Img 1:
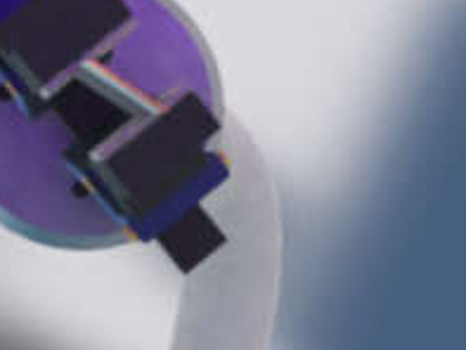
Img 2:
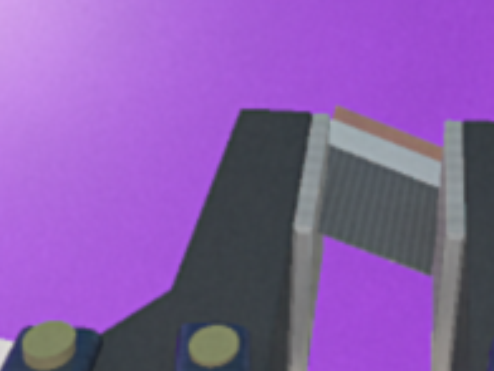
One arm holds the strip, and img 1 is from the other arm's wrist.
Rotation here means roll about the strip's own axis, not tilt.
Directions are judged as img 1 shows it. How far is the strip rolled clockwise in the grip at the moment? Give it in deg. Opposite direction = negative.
-19
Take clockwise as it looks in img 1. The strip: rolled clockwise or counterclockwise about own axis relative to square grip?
Counterclockwise
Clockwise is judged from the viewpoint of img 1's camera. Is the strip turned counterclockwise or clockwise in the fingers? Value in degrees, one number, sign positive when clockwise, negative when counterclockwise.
-19
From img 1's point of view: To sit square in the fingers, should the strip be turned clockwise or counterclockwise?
Clockwise
